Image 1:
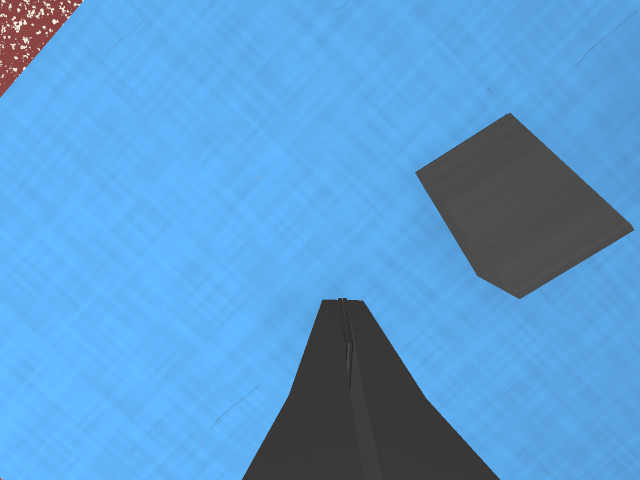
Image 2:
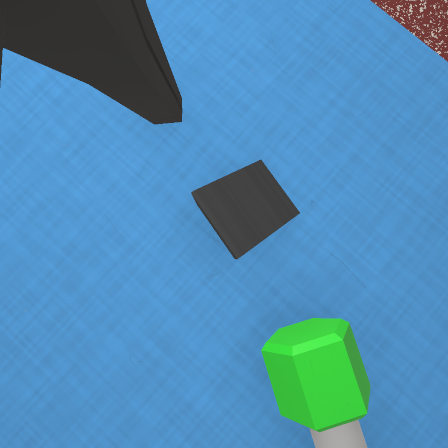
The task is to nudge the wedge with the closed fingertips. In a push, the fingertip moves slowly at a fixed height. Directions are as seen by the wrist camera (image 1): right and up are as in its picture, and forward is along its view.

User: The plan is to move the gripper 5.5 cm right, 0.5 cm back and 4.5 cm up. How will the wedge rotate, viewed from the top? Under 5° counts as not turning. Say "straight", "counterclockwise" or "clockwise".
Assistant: clockwise
